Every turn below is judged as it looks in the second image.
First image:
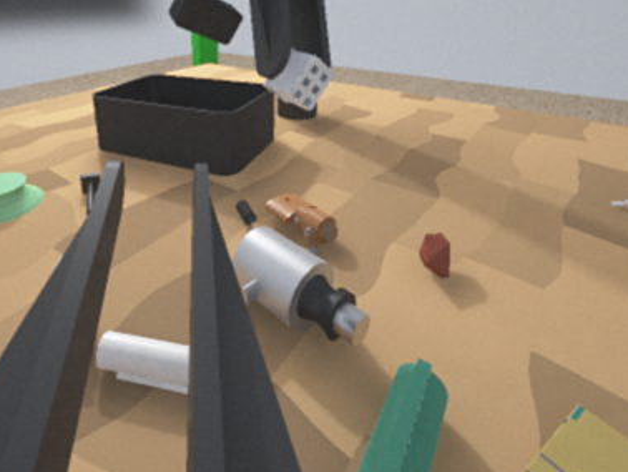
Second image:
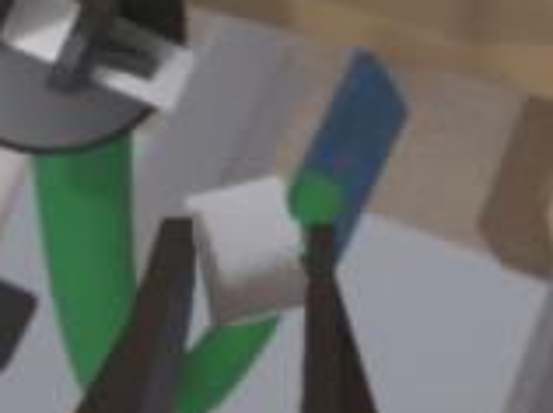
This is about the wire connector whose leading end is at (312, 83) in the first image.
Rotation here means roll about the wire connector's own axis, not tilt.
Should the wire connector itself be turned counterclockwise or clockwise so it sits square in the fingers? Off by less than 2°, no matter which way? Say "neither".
clockwise
